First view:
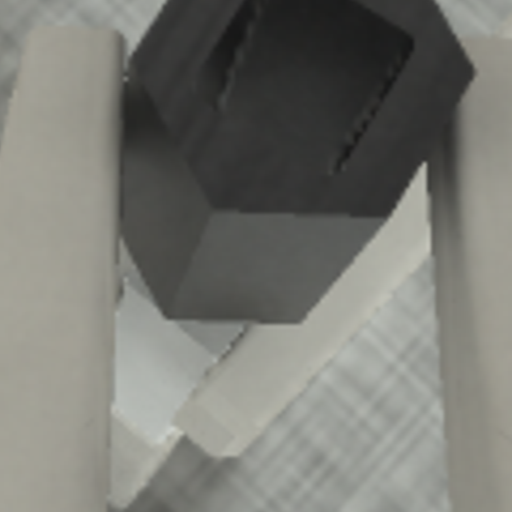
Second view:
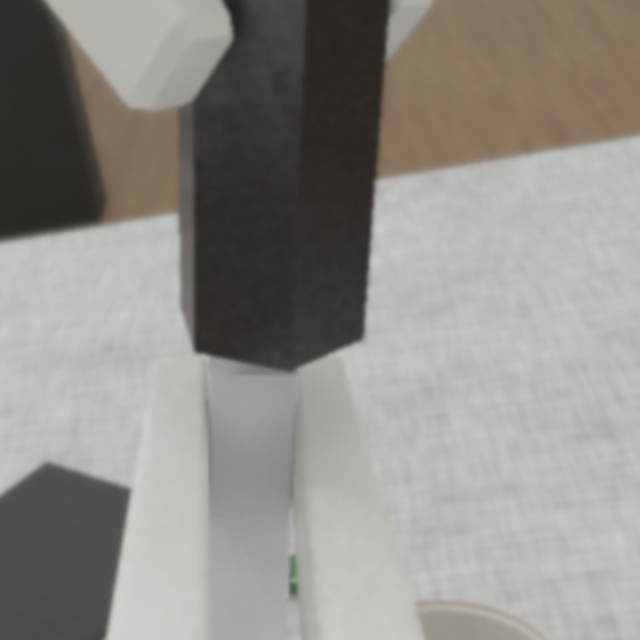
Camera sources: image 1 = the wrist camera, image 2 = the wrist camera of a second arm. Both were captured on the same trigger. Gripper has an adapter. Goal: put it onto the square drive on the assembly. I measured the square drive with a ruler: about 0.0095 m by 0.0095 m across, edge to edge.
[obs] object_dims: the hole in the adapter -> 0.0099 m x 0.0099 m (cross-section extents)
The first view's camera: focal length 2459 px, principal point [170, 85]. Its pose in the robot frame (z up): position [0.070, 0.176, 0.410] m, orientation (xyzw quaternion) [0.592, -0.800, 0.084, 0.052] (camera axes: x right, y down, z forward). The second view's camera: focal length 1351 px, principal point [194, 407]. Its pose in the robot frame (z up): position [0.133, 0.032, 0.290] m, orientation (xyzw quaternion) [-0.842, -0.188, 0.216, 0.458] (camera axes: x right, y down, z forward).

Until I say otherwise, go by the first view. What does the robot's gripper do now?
Turn the adapter 8.6° clockwise, as seen from its back end. Move the adapter 1.5 mm left and 4.1 mm down in the image. Then slide it straight on.

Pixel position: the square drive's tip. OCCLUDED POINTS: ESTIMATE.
[209, 273]

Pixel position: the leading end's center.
[234, 207]

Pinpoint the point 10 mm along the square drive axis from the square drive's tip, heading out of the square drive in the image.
[220, 252]

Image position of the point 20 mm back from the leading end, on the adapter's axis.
[260, 154]

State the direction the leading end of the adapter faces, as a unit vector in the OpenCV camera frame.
[-0.06, 0.23, 0.97]

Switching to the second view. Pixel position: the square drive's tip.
[252, 352]

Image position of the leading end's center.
[269, 324]

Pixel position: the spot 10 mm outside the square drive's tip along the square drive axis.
[254, 269]

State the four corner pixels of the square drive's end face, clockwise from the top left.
[207, 331], [293, 331], [298, 374], [208, 374]

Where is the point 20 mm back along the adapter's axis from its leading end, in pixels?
[275, 140]

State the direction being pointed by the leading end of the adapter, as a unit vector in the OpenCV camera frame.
[0.00, 0.85, 0.53]

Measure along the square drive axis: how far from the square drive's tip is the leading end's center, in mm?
5.6 mm

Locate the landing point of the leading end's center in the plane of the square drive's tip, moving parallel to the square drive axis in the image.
[268, 371]

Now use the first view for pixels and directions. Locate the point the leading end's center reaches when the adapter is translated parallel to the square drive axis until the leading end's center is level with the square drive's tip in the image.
[228, 220]
